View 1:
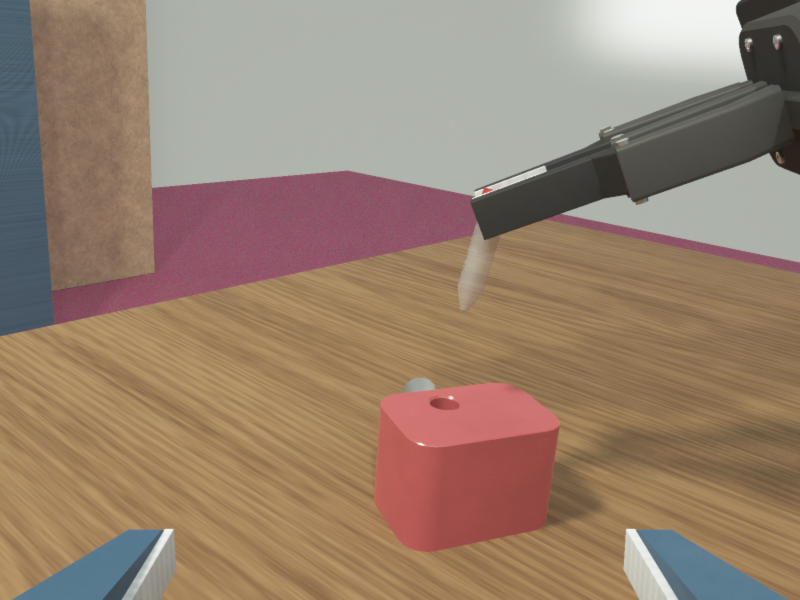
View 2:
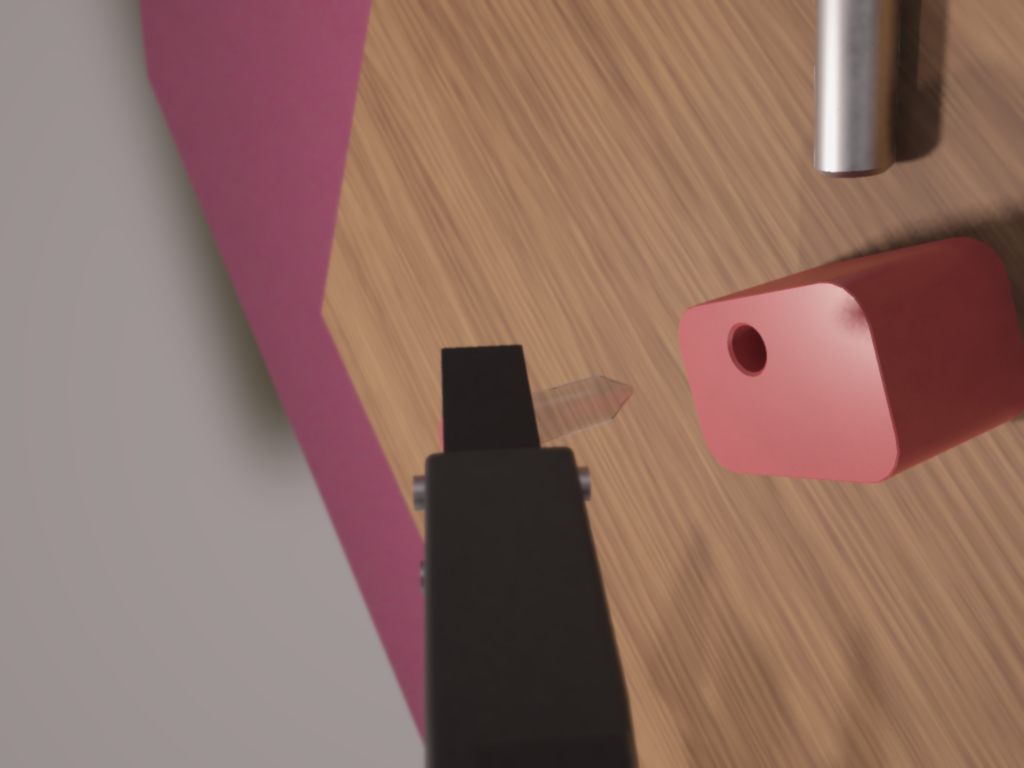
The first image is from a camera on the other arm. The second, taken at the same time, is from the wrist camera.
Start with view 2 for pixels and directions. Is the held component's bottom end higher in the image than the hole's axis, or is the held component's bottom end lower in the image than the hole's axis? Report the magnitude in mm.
0.2 mm higher
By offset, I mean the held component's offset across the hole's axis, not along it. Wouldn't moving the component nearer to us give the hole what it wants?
No
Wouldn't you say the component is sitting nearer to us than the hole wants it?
Yes
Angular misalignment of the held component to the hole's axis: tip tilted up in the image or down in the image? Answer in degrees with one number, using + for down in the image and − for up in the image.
2
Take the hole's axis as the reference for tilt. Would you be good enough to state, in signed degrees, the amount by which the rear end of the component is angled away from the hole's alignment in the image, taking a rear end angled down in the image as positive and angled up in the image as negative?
-2°
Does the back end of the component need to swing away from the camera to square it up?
Yes
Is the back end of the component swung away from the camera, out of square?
No
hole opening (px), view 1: (444, 402)
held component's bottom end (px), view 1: (463, 310)
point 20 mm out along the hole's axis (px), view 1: (449, 357)
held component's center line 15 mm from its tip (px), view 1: (474, 275)
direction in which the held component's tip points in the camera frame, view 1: [-0.28, 0.95, 0.13]
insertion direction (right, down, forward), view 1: [-0.07, 0.95, 0.30]
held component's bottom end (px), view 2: (628, 390)
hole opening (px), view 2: (746, 349)
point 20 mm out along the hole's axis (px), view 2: (683, 371)
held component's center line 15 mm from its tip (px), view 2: (582, 404)
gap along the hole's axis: 39.4 mm
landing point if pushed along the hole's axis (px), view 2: (759, 344)
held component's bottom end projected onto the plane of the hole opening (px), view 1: (454, 400)
